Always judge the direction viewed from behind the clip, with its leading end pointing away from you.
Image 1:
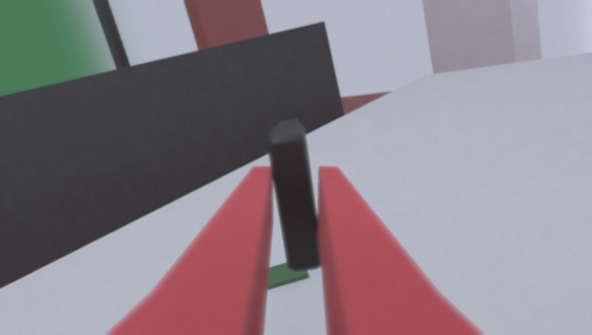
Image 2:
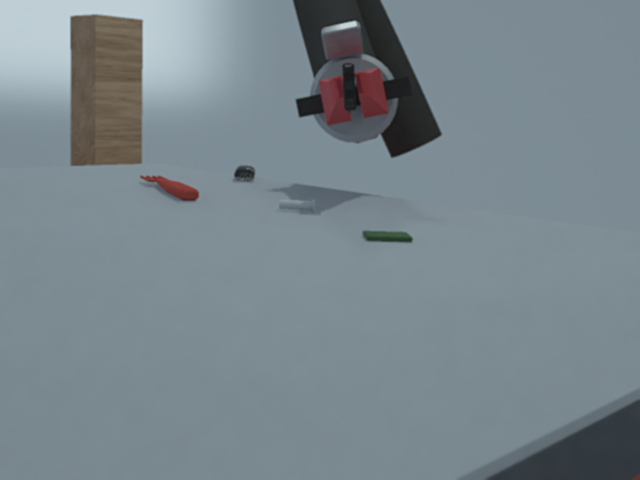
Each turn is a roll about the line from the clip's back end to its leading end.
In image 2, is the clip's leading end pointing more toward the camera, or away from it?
toward
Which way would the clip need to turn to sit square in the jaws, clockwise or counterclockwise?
clockwise
